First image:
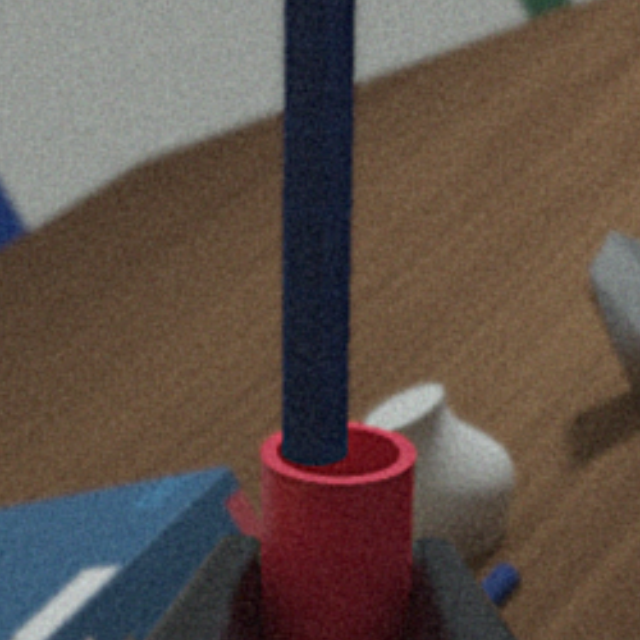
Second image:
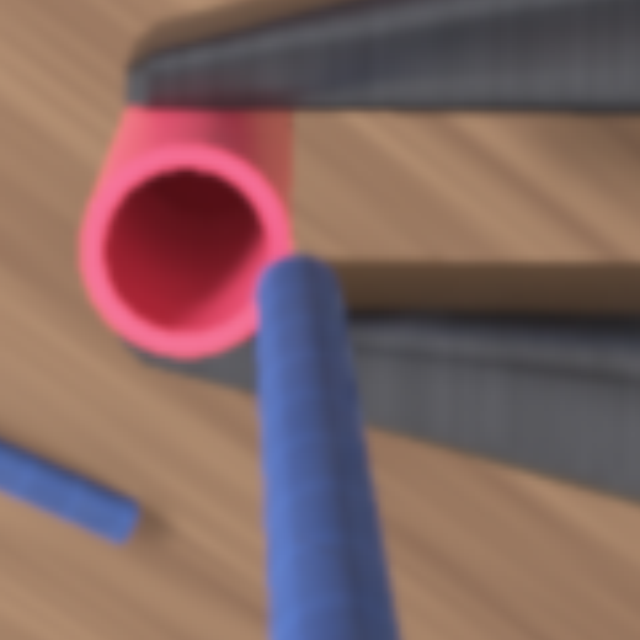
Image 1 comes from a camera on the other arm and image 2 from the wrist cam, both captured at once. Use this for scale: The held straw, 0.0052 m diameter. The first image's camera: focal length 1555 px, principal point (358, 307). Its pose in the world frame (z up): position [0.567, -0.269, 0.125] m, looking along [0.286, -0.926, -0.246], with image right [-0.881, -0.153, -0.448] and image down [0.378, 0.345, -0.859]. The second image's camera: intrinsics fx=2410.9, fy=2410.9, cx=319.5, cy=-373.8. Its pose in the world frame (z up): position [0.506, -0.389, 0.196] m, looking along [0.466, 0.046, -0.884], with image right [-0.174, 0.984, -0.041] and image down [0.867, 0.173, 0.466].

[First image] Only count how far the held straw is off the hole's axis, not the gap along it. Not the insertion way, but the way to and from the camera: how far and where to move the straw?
6.9 mm farther from the camera
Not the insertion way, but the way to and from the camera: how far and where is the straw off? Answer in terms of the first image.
6.9 mm too close to the camera
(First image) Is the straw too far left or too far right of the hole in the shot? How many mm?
Left, 1.9 mm
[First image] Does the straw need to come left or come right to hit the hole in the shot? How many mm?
Right, 1.9 mm
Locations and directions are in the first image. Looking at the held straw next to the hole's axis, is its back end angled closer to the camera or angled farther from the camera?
Closer
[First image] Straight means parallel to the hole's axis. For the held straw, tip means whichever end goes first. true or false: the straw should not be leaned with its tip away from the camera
true
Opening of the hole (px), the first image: (338, 451)
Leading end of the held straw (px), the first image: (314, 451)
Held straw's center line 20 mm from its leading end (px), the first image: (317, 204)
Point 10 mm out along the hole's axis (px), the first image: (340, 336)
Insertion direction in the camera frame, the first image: [-0.02, 0.95, 0.31]
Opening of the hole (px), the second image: (185, 250)
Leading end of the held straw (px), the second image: (297, 295)
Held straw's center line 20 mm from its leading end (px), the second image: (309, 403)
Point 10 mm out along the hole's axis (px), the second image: (176, 294)
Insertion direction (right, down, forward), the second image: [0.00, 0.00, 1.00]
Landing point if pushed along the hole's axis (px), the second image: (297, 281)
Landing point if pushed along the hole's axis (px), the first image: (314, 485)
